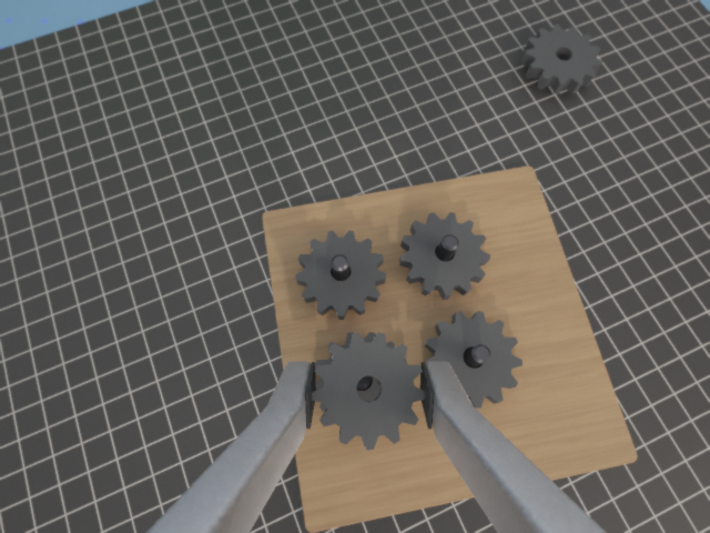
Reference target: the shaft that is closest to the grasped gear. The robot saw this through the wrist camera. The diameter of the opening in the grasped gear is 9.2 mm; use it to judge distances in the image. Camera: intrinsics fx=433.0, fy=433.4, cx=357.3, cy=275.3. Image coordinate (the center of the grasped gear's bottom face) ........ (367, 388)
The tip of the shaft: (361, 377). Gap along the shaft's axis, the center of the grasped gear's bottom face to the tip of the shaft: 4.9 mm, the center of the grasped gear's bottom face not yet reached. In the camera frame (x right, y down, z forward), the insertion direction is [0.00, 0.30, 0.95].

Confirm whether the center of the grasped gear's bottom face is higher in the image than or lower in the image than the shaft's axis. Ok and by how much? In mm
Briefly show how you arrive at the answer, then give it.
Lower end at (367, 388), shaft at (361, 377)
Gap along the axis ≈ 4.9 mm
Pushed straight on, it lands at (366, 389)
Its miss has a component of 12.2 px down in the image
Scale that way ≈ 2.67 px/mm
Offset = 12.2 / 2.67 = 4.6 mm
So: 4.6 mm lower
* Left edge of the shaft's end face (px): (355, 377)
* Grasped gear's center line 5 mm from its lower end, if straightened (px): (367, 387)
